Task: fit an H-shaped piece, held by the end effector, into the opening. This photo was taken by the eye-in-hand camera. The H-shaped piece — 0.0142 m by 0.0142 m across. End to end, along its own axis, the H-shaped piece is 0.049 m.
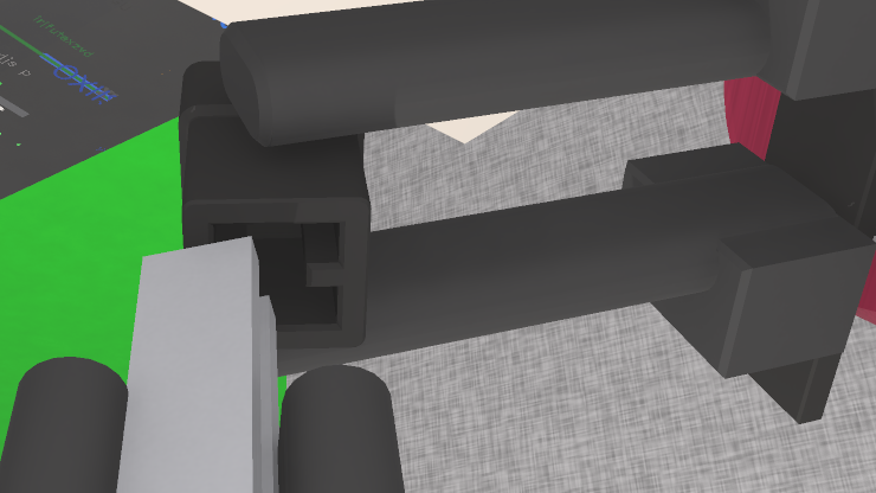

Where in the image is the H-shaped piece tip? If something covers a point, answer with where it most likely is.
(210, 288)
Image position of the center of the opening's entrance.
(277, 278)
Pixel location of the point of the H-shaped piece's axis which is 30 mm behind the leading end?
(203, 467)
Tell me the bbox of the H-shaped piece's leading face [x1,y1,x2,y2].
[145, 238, 272, 335]
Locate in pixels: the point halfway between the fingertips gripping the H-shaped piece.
(205, 429)
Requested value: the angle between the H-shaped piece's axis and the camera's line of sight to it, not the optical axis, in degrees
40°
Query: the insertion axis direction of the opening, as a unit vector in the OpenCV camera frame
[-0.04, -0.49, 0.87]
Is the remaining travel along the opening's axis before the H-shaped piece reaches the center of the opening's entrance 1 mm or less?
Yes
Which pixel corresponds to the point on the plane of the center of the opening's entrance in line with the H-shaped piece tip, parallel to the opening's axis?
(210, 285)
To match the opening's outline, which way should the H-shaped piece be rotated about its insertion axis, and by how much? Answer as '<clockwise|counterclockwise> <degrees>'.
clockwise 12
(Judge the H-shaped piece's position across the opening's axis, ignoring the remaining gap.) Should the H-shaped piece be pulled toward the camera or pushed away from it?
pulled
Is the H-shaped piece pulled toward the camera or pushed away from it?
pushed
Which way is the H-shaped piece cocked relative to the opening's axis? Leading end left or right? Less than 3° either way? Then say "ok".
ok
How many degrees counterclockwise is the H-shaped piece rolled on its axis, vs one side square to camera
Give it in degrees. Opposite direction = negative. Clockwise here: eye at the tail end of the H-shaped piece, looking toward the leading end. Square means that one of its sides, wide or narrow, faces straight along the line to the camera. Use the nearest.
16
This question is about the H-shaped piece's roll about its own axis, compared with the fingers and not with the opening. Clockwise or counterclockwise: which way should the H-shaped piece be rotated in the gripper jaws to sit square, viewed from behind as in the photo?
Clockwise
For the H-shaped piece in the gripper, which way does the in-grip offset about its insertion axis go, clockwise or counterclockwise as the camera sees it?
counterclockwise
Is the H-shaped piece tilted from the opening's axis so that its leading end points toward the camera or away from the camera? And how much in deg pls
Toward, 4°
